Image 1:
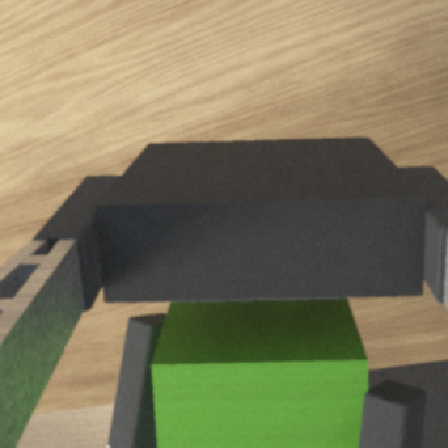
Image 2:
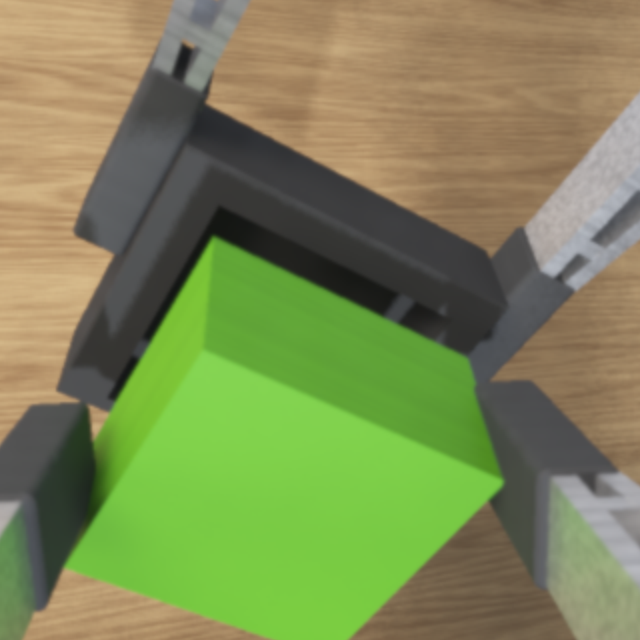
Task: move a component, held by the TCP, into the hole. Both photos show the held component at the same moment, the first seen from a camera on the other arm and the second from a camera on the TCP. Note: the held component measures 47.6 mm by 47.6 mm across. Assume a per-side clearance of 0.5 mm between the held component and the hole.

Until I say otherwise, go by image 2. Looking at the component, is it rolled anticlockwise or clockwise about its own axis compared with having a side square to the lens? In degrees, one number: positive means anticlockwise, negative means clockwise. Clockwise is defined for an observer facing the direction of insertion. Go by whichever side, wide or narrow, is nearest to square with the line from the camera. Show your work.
Across its leading end, its midline runs from (148, 347) to (388, 450)
Square to the camera, that would run from (136, 402) to (411, 399)
So it's rolled about 30° clockwise
So: -30

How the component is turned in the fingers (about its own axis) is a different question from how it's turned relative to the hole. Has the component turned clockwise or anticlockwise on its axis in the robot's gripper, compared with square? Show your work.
Across its leading end, its midline runs from (148, 347) to (388, 450)
Square in the fingers, that would run from (137, 405) to (411, 395)
So it's rolled about 32° clockwise
So: clockwise

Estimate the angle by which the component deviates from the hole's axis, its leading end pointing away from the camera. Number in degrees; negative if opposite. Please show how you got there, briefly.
If it were straight, the component would be seen about 40° from end-on
It's seen about 40° from end-on
Its tail end leans 40 - 40 = 0°
So: 0

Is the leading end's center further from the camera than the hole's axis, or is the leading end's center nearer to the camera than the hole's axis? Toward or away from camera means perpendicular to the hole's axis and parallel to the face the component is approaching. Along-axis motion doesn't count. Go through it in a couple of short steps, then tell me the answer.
Image 2: leading end at (273, 400), hole at (273, 360)
Image 1: leading end at (258, 308), hole at (264, 243)
Let g be the gap along the axis, d the offset away from image 2's camera, and s the offset to the right in image 2
s ≈ -0.1 mm
In image 2 it looks 7.0 mm out along the axis: 0.6 g + 0.8 d = 7.0
In image 1 it looks 16.7 mm out along the axis: 0.93 g - 0.33 d + 0.18 s = 16.7
Solving: g = 16.7 mm, d = -3.7 mm
So: nearer

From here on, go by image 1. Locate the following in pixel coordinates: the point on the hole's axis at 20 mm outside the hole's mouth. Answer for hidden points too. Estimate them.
(266, 314)

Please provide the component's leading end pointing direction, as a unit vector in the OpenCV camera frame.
[-0.04, -0.98, -0.20]

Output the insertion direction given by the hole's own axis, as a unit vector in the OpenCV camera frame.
[-0.03, -0.98, -0.20]

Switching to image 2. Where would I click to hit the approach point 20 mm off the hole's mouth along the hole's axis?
(274, 430)

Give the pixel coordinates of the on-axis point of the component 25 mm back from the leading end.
(275, 507)

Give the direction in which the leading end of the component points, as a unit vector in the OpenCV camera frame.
[0.00, -0.59, 0.81]

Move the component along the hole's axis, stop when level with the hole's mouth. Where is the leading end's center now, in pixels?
(273, 344)

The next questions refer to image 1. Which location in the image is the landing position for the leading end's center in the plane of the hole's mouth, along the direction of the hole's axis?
(256, 248)
